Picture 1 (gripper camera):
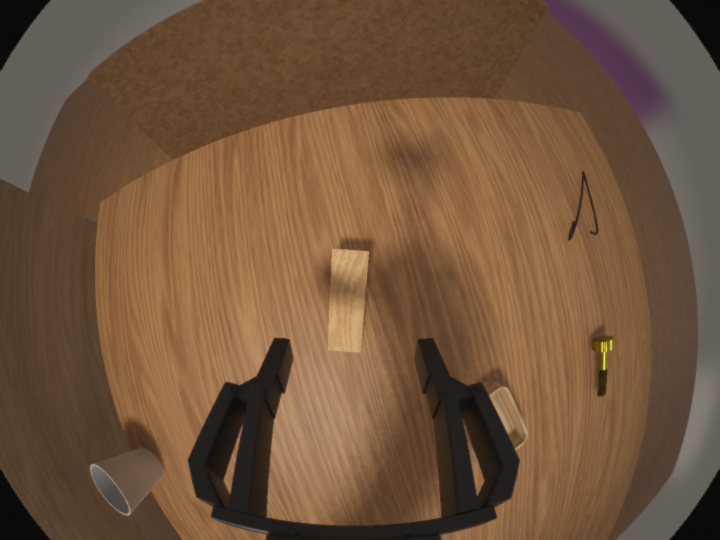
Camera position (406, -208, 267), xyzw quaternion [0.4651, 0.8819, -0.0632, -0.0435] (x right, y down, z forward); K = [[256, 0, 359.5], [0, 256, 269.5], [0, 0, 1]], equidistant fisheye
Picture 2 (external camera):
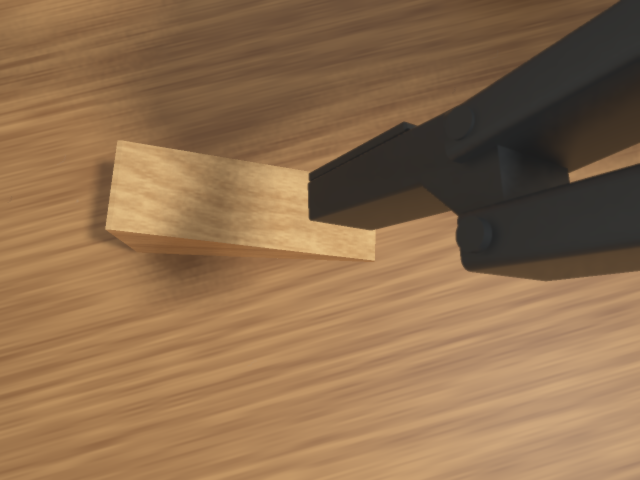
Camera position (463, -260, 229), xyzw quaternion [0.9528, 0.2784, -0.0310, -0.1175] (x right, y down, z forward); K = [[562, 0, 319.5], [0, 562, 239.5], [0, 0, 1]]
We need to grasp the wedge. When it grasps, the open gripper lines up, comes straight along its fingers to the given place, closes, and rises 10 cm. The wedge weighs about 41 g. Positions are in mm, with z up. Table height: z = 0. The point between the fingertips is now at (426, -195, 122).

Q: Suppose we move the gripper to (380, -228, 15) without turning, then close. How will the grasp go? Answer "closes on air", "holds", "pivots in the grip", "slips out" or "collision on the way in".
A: holds

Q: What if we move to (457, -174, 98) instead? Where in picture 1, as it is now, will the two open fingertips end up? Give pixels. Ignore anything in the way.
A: (302, 395) and (406, 395)

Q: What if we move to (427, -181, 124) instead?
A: (310, 364) and (434, 362)
